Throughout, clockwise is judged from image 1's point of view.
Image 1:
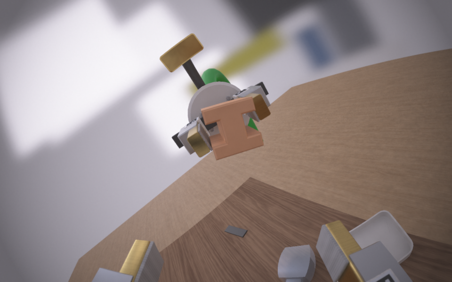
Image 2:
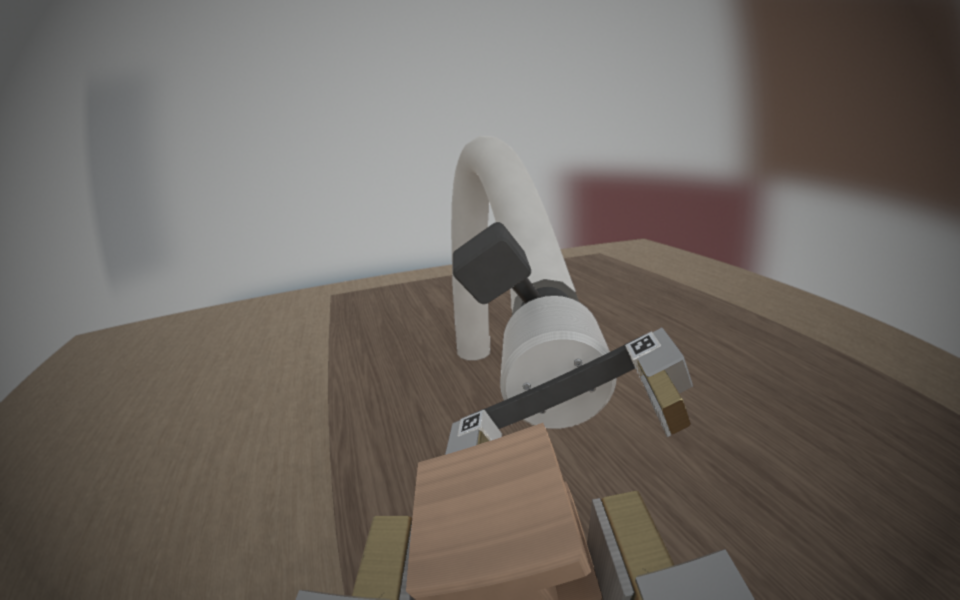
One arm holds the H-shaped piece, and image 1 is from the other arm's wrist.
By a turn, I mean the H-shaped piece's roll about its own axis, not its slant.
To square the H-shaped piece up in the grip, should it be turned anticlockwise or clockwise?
Anticlockwise
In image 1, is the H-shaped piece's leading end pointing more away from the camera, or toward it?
Toward
